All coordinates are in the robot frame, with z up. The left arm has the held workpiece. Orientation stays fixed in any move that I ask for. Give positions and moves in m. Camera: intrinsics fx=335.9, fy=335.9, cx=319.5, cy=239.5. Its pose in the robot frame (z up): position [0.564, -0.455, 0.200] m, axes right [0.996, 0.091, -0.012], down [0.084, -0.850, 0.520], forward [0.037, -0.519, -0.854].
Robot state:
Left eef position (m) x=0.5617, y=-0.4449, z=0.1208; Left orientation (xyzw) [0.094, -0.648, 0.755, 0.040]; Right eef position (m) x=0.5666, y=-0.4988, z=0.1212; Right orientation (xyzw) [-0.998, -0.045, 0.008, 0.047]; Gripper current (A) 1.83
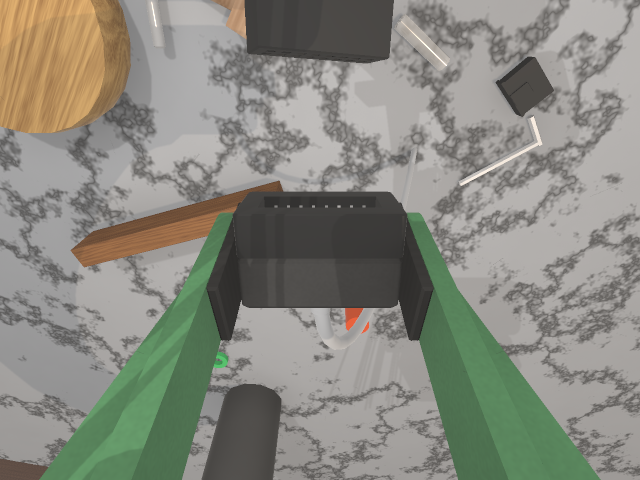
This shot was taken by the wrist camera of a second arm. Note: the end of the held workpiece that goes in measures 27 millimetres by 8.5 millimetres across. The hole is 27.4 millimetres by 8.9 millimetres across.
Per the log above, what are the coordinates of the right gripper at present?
x=0.5666, y=-0.4988, z=0.1212
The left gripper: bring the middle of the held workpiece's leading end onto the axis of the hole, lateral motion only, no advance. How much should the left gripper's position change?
x=0.0000, y=0.0000, z=0.0001
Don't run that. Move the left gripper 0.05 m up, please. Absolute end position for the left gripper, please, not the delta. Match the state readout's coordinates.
x=0.5617, y=-0.4449, z=0.1708
